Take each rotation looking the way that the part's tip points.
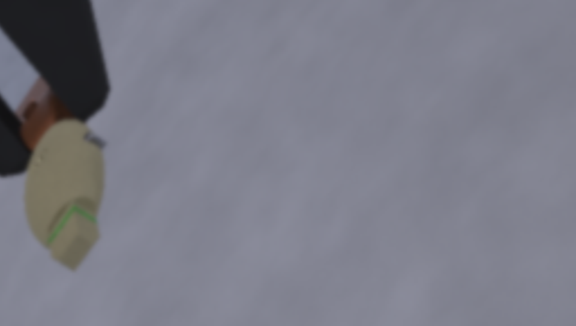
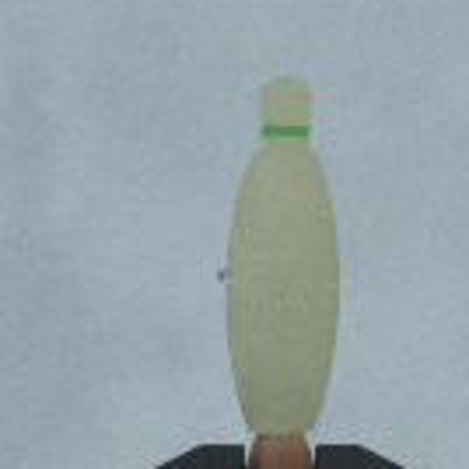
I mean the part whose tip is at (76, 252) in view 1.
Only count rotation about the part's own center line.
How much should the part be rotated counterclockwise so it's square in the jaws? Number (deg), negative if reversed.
16
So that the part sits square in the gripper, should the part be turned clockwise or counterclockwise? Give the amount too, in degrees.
16° counterclockwise
